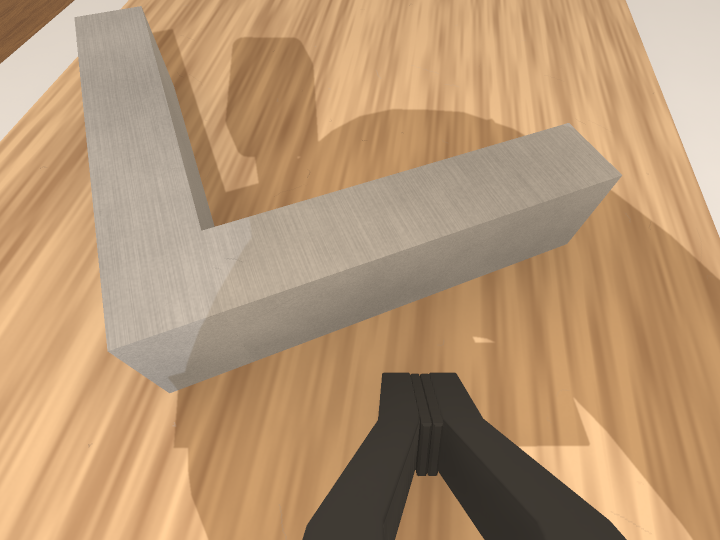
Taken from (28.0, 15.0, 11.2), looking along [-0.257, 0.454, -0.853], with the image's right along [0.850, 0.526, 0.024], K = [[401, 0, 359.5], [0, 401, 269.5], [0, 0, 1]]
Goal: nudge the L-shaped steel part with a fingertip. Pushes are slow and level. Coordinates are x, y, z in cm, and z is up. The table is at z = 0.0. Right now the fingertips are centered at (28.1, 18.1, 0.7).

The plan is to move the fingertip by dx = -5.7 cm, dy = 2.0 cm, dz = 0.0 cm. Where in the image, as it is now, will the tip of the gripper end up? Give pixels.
(288, 244)

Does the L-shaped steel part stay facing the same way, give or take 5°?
Yes
